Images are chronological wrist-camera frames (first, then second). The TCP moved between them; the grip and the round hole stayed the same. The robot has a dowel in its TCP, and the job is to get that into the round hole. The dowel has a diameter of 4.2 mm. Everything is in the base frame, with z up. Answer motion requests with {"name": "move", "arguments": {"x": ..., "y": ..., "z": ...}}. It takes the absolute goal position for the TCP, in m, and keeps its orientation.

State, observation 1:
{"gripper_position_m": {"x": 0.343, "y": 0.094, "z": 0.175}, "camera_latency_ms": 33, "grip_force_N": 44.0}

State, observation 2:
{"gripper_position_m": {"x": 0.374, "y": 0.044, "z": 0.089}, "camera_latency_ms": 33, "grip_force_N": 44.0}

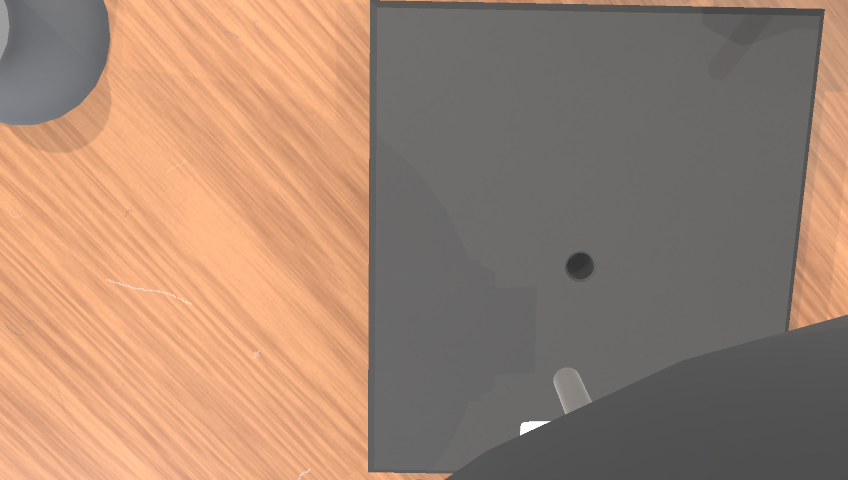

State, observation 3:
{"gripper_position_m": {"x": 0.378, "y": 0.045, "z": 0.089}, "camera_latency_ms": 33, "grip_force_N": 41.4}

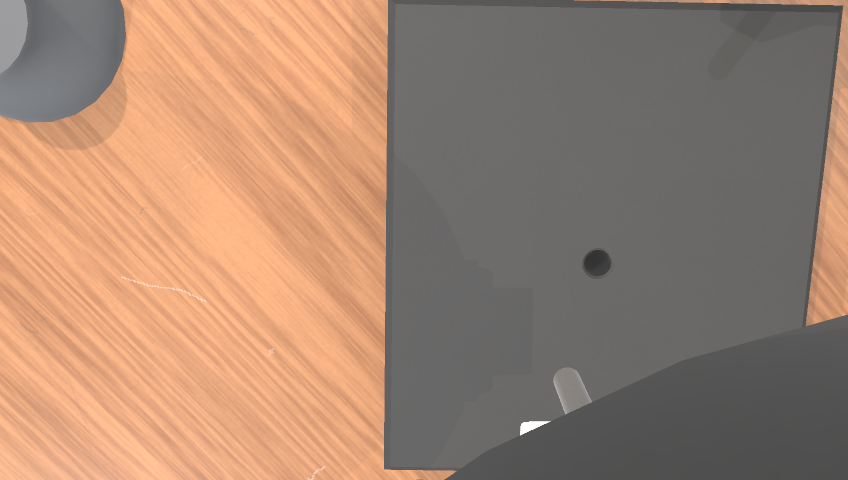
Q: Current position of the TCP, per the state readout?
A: {"x": 0.378, "y": 0.045, "z": 0.089}
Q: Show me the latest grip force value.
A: 41.4 N
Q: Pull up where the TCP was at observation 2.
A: {"x": 0.374, "y": 0.044, "z": 0.089}
